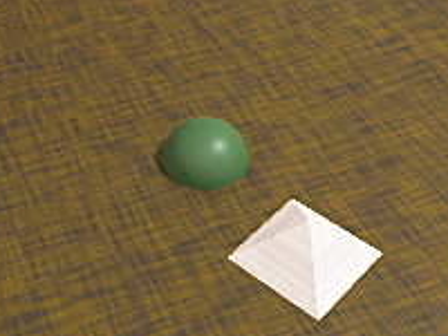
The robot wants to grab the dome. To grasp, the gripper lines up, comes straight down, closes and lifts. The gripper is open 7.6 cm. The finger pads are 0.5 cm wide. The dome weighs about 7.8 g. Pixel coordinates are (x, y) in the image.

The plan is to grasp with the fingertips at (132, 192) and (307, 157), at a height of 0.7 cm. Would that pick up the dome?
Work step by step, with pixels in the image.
Way in: clear.
The fingers overlap it by 0.5 cm from their tips.
They only catch its edge, so the first finger pushes it aside.
Answer: No.
